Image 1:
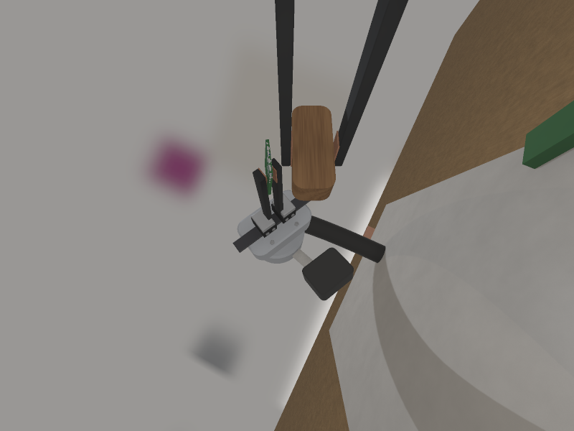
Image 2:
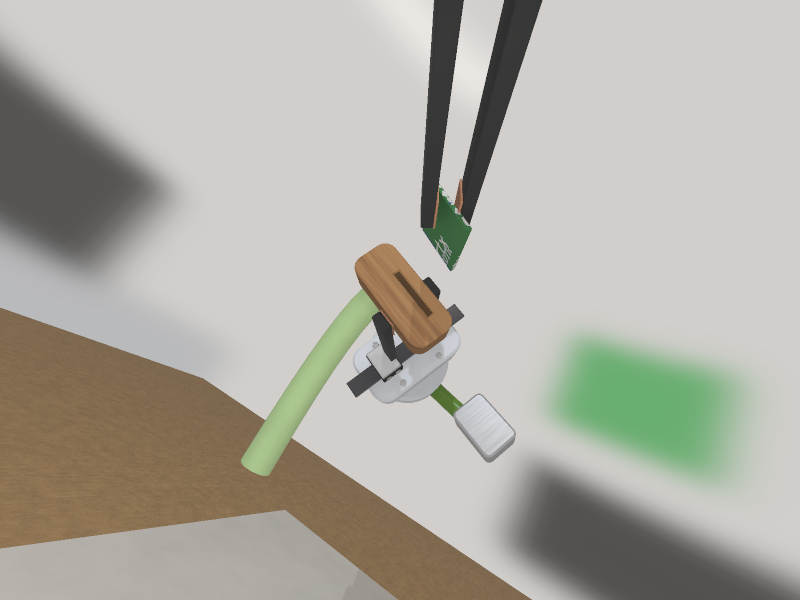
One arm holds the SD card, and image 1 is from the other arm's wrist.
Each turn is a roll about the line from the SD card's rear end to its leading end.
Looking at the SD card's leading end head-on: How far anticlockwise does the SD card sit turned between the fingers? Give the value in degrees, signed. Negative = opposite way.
-31

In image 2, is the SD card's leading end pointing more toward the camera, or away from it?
away
